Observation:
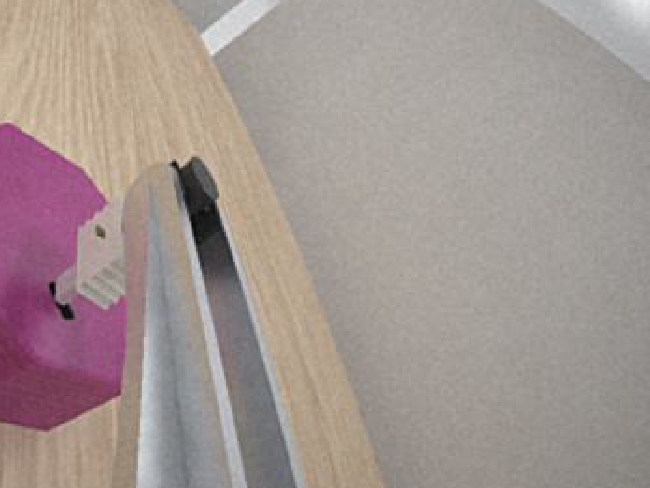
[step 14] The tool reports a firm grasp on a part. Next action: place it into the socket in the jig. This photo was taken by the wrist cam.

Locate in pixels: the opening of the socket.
(61, 301)
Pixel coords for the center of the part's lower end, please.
(60, 291)
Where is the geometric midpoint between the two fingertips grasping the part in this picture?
(172, 194)
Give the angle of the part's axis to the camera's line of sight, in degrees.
56.2 deg
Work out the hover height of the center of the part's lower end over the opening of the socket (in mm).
1.0 mm
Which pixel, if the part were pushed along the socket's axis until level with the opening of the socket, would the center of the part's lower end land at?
(57, 293)
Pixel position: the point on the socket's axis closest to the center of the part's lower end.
(64, 299)
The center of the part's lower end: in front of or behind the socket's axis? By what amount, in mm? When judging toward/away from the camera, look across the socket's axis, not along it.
behind, 0.7 mm
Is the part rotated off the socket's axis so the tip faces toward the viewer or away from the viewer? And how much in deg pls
away, 0.7 deg
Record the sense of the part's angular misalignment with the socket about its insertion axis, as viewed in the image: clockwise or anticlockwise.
clockwise
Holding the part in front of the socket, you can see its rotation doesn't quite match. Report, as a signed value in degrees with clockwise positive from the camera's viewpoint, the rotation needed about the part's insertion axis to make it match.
-38.1 degrees
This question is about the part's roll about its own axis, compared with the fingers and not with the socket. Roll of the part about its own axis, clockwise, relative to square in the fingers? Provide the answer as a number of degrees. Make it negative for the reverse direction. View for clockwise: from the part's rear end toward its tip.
0.0
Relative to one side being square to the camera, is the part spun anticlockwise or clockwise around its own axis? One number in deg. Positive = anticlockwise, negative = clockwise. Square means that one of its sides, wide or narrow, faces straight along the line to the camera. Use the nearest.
31.8
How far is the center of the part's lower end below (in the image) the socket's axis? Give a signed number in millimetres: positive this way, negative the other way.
-2.5
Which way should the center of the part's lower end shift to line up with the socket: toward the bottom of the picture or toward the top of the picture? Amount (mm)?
down, 2.5 mm
